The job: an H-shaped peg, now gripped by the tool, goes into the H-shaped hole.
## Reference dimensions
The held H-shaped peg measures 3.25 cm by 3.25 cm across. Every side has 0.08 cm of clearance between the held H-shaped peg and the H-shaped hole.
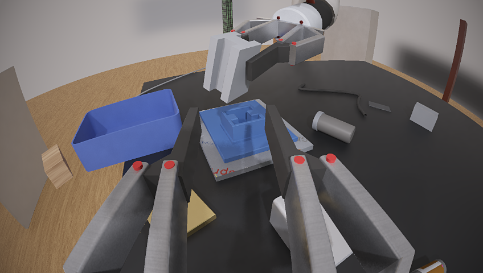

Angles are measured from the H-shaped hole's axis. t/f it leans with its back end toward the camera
true

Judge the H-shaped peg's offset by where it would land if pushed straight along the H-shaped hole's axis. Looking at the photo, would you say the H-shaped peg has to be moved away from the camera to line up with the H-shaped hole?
Yes

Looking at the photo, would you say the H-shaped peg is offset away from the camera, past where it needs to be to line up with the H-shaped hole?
No

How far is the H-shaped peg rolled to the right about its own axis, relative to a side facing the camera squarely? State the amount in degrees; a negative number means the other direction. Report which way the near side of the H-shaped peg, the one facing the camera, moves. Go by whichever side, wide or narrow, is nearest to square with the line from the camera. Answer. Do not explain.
-35

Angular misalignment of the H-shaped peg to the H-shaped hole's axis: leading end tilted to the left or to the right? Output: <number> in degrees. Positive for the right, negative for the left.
-13

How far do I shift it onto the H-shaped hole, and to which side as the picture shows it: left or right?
18 mm to the right

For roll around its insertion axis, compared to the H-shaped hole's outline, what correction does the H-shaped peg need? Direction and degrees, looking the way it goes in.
Clockwise 30°

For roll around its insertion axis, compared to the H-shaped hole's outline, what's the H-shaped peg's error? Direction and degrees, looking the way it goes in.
Counterclockwise 30°

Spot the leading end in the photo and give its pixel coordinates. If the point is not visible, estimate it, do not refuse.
(225, 89)

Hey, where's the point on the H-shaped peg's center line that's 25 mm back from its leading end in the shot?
(230, 68)

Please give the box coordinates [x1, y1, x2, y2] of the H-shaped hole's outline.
[226, 106, 260, 123]

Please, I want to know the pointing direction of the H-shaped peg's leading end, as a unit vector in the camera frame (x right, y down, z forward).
[-0.22, 0.65, 0.72]

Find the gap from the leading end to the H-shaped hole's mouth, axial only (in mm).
41

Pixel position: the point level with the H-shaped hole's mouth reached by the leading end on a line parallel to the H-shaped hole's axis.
(227, 123)

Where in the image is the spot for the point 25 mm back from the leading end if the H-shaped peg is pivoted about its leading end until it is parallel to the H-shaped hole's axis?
(224, 65)

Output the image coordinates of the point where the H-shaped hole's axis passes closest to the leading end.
(241, 82)
